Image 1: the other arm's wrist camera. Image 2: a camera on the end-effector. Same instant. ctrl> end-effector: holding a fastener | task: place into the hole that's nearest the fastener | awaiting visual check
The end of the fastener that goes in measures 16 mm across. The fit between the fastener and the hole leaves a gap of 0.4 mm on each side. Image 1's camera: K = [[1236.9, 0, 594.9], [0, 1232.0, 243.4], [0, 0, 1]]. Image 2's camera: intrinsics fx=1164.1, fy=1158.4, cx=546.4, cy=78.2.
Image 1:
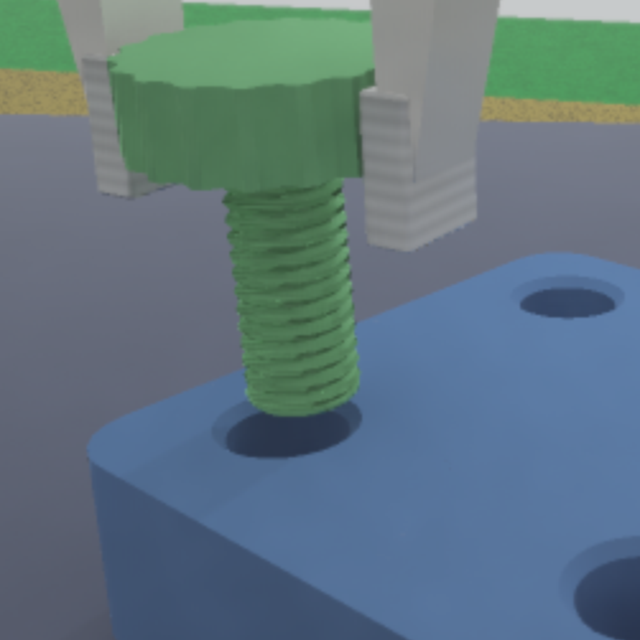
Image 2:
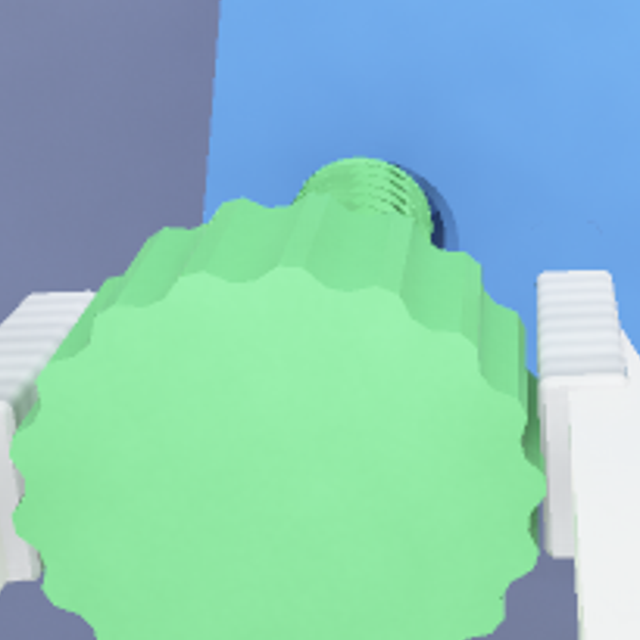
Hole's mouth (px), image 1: [287, 422]
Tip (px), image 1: [304, 390]
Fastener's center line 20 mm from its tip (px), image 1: [290, 260]
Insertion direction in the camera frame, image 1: [-0.01, 0.94, 0.33]
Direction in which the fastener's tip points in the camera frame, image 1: [0.00, 0.93, 0.38]
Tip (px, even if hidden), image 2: [362, 219]
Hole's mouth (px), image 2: [371, 242]
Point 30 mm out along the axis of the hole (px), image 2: [328, 372]
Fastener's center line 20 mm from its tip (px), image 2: [337, 307]
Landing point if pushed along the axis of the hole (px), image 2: [366, 209]
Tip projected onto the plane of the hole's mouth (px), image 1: [305, 410]
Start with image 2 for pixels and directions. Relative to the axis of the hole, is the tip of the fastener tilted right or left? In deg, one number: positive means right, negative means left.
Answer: -2
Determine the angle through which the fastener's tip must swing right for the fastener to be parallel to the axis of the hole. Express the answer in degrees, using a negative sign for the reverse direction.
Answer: 2
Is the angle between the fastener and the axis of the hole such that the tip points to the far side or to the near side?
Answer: Near side
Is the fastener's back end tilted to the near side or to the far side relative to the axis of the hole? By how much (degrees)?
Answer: Far side, 3°
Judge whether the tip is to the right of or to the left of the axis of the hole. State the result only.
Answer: Left
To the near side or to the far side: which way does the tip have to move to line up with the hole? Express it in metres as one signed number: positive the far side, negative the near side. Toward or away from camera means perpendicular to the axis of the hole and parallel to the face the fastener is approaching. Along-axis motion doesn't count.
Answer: 0.004
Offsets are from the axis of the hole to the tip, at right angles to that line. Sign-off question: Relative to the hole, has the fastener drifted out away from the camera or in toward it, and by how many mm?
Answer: In toward the camera, 4 mm
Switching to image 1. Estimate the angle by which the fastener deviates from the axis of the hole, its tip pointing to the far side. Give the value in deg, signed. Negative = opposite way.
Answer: 3
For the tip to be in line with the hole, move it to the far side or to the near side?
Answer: Near side
